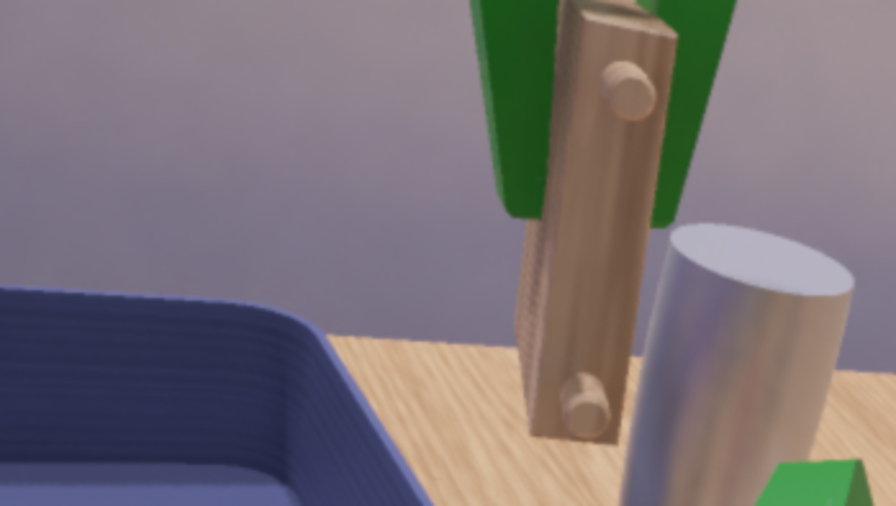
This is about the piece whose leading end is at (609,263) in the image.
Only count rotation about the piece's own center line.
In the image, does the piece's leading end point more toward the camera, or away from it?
toward

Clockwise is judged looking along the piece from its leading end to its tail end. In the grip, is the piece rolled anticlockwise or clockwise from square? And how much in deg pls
clockwise, 4.4°

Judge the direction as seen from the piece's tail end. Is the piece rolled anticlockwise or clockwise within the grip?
anticlockwise
